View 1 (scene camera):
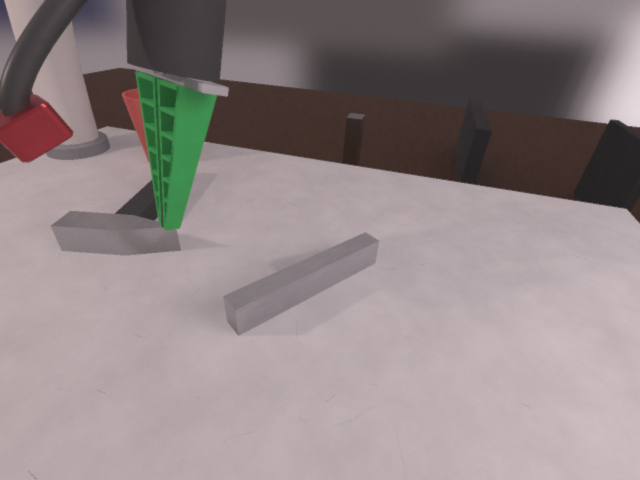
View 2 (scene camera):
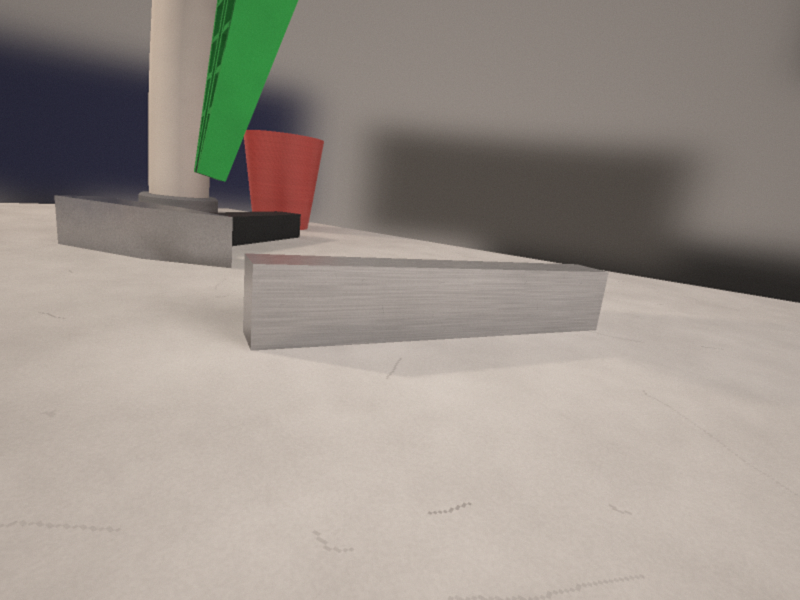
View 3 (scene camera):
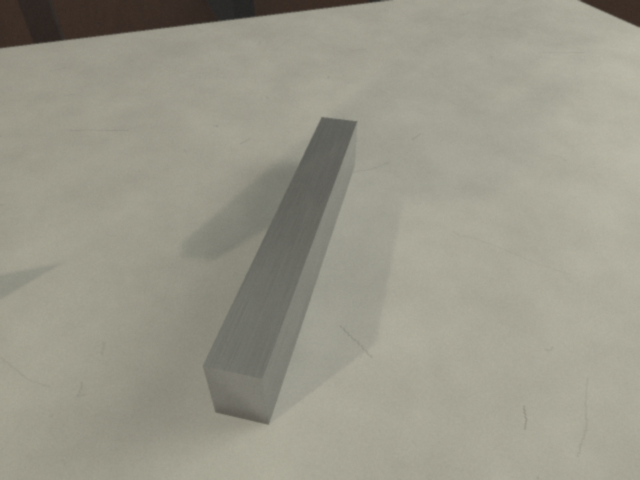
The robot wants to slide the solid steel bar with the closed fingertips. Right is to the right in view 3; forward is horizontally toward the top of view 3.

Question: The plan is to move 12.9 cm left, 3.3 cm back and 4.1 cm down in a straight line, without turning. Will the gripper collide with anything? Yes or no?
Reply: Yes
